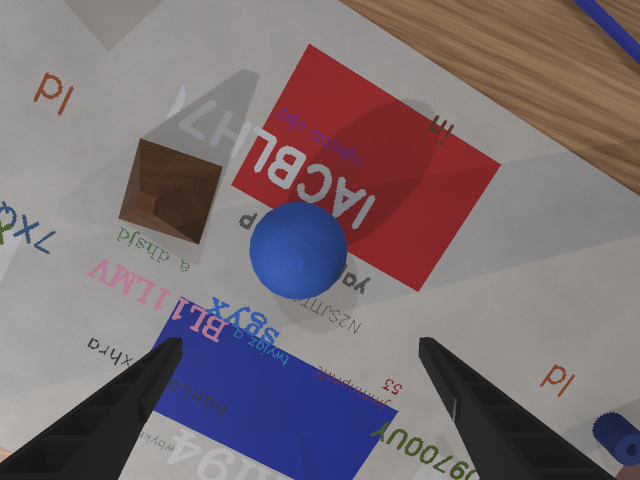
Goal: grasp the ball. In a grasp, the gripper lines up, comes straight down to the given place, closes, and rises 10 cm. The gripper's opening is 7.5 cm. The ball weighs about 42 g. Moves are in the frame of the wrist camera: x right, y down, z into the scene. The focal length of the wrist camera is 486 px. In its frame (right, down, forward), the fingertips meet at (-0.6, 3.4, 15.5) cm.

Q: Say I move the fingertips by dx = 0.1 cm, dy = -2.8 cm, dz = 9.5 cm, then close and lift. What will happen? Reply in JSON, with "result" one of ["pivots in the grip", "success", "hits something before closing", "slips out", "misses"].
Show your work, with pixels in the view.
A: Open fingertips: (236, 251) and (382, 252)
Their height above the table: 3.1 cm
Way in: clear.
The fingers overlap it by 2.0 cm from their tips.
Width at the pads: 4.9 cm
Once gripped, the pads press on it about 10° from head-on.
Weight: about 42 g
Center of mass: (298, 250), 0.1 cm horizontally from the middle of where it's gripped
The pads can hold that.
Answer: {"result": "success"}
